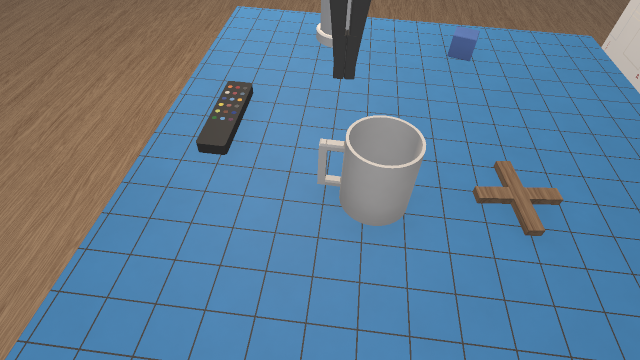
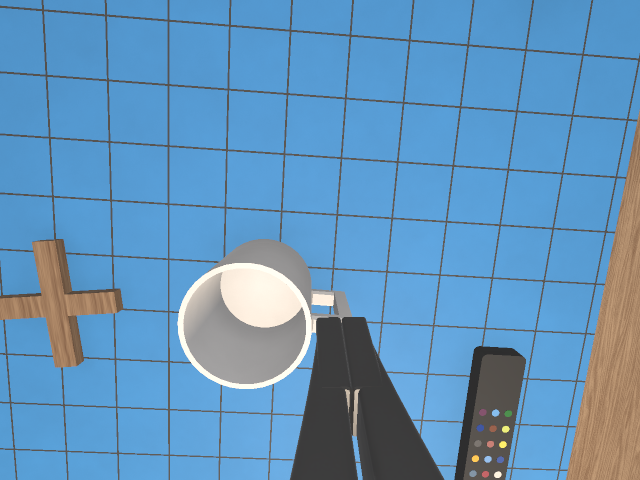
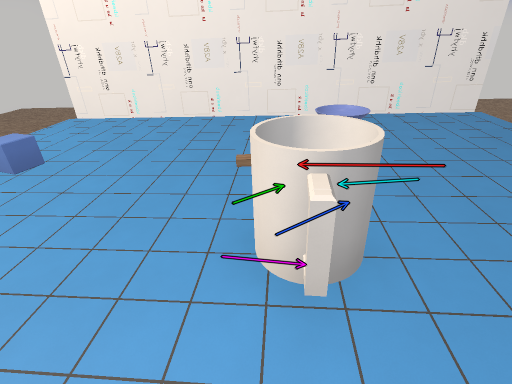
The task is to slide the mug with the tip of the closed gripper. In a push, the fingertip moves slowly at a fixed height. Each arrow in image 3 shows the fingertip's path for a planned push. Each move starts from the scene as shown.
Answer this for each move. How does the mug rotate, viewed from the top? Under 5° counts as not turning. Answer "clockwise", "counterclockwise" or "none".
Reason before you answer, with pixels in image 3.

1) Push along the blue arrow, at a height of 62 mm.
Center of mass: (310, 206)
Path: (276, 234) to (348, 202)
Looking along the push, its line passes 36 mm right of the center of mass.
Pushing on the right turns it counterclockwise.
Answer: counterclockwise

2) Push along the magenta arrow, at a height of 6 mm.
Center of mass: (310, 206)
Path: (222, 256) to (305, 264)
Looking along the push, its line passes 24 mm right of the center of mass.
Pushing on the right turns it counterclockwise.
Answer: counterclockwise
